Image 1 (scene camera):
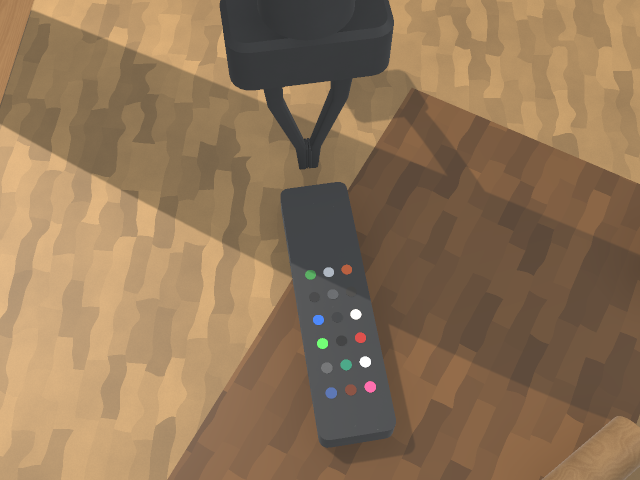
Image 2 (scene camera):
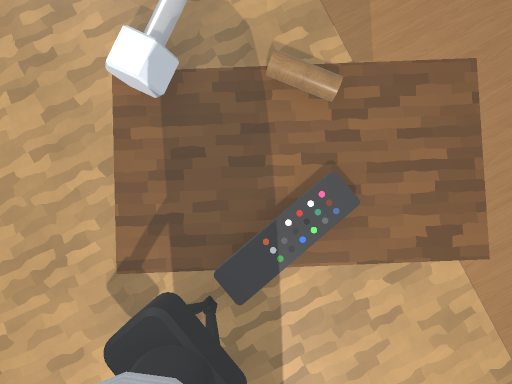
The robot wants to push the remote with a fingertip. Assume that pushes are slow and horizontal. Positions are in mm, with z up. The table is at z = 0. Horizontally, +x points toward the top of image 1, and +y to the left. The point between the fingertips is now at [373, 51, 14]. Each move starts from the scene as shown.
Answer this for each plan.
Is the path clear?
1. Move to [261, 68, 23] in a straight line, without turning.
No.
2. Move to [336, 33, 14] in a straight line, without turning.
No.
